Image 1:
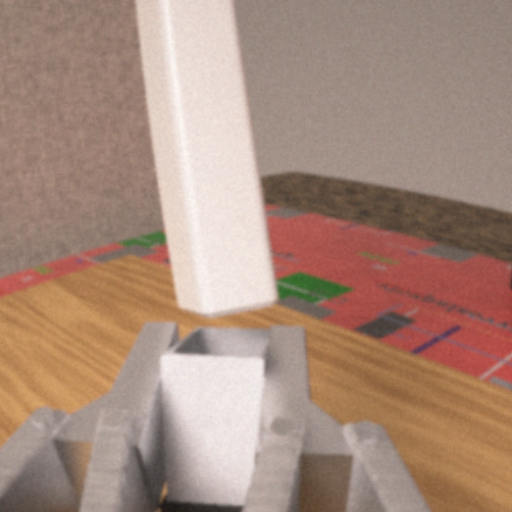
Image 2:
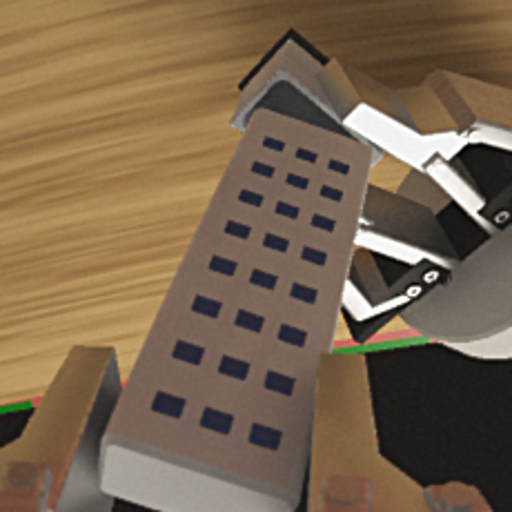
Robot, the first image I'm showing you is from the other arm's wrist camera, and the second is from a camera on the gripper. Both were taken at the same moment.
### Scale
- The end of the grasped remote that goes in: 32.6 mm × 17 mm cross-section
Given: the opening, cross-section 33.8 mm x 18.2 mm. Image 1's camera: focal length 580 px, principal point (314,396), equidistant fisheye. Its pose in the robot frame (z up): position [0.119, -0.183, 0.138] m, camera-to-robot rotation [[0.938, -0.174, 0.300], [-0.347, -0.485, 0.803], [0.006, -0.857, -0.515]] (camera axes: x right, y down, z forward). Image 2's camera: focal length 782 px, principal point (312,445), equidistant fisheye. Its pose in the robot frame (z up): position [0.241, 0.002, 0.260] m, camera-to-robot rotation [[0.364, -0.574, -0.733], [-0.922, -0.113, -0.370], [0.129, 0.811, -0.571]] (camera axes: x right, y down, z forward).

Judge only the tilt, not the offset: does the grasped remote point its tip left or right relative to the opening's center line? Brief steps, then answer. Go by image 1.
Tip at (225,307)
50 mm back along its center line: (193,98)
If it were straight, that would be at (232,94)
The difference has a component of 39.2 px left
At about 4.36 px/mm, that's 39.2 / 4.36 = 9.0 mm
Its back end leans asin(9.0 / 50) = 10° that way, so its tip points right
=> Right
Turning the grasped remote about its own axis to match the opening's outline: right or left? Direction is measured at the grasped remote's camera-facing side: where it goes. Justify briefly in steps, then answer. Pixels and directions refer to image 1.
Across its tip, its midline runs from (195,314) to (254,302)
Matched to the opening, that would run from (195,312) to (255,303)
So it's rolled about 23° right
=> Left
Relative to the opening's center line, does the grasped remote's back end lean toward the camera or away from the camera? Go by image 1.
Away
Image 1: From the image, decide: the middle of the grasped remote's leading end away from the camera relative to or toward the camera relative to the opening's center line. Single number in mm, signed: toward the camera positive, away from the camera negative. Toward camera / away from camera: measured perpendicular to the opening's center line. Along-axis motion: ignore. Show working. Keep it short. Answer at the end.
Image 1: tip at (225,307), opening at (224,340)
Image 2: tip at (307,150), opening at (307,138)
Let g be the gap along the axis, d the offset away from image 1's camera, and s the offset to the right in image 1
s ≈ -0.1 mm
In image 1 it looks 7.5 mm out along the axis: 0.98 g + 0.18 d = 7.5
In image 2 it looks 0.5 mm across the axis (right is positive): -0.9 d + 0.43 s = 0.5
Solving: g = 7.8 mm, d = -0.6 mm
=> 0.6
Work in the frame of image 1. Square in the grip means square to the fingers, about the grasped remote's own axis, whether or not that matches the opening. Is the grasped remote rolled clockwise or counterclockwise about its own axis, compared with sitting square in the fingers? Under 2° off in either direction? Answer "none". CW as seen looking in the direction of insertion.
Clockwise
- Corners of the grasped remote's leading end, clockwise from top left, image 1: (183,310), (237,299), (275,305), (209,318)
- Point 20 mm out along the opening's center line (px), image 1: (226,255)
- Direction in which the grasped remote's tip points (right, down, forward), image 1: [0.14, 0.95, 0.27]
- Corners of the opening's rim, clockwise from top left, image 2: (281,75), (376,155), (331,198), (237,123)
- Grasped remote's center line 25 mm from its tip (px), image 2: (289,201)
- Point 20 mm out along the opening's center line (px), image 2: (303,166)
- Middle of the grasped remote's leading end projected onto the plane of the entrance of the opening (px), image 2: (309,140)
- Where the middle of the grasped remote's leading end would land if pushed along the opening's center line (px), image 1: (224,340)
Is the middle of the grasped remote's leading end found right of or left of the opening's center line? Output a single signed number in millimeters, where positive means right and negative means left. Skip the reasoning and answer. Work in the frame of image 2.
0.5
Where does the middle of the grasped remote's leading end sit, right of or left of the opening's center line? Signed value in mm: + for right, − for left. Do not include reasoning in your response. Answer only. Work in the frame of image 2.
0.5
